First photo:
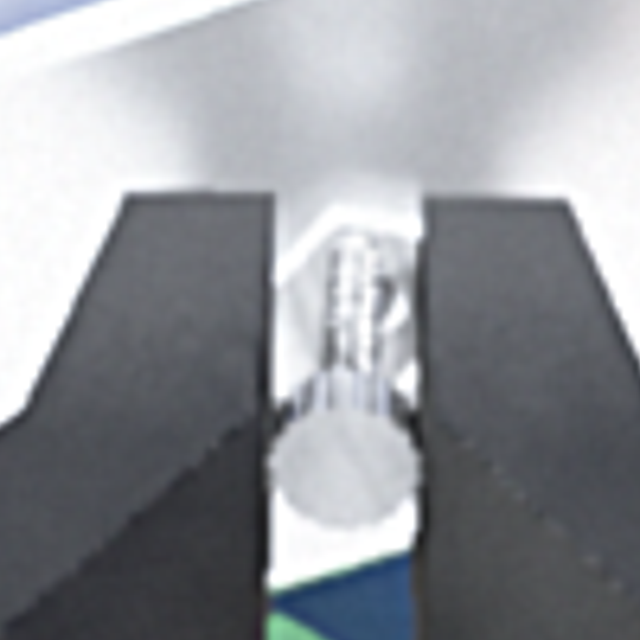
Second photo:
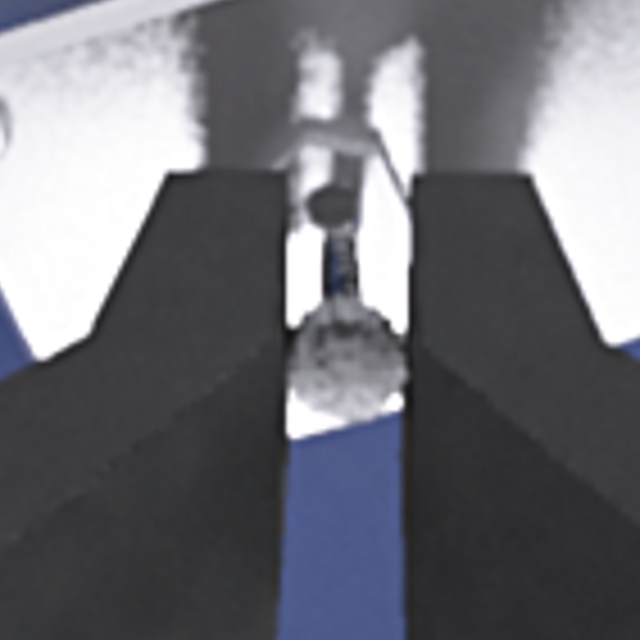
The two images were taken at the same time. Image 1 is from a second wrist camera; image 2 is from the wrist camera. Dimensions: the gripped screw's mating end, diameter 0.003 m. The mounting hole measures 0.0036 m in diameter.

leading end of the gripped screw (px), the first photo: [356, 258]
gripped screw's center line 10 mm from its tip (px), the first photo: [349, 374]
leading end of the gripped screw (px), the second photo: [339, 246]
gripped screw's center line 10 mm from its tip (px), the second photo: [342, 316]
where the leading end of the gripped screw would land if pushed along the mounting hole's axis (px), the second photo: [339, 244]
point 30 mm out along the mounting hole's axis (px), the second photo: [320, 495]
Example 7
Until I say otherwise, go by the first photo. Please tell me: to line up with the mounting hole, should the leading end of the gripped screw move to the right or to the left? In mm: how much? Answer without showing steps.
1 mm right
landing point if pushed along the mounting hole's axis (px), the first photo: [356, 255]
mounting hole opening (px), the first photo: [366, 301]
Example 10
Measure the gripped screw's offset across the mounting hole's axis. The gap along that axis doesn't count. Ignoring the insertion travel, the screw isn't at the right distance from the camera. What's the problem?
It's too close to the camera.
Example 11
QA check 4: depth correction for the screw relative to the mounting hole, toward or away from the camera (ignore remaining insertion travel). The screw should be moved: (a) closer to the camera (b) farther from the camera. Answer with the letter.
b
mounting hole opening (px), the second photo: [331, 209]
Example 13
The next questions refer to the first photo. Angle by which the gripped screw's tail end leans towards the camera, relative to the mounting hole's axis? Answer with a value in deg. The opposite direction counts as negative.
-5
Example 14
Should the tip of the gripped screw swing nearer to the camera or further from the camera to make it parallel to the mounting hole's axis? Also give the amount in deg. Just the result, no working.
5° further
